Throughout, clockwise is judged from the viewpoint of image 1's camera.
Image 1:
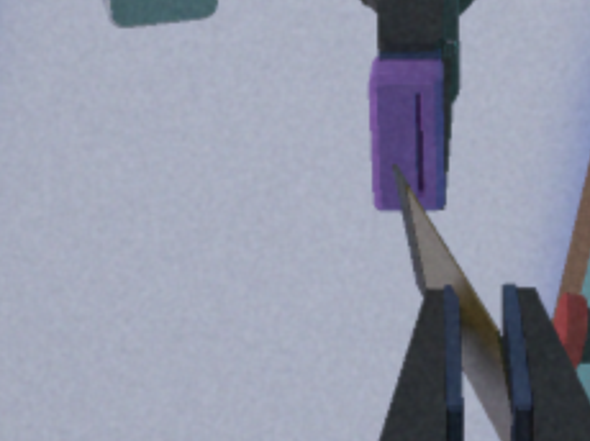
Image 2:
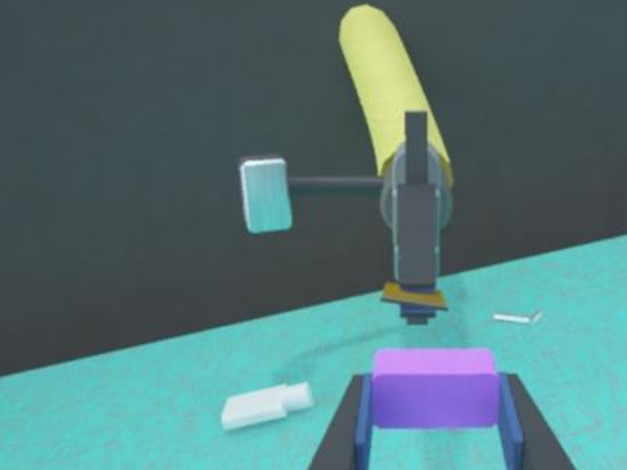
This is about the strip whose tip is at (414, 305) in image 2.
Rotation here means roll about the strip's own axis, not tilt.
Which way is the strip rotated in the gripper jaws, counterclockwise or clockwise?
Counterclockwise
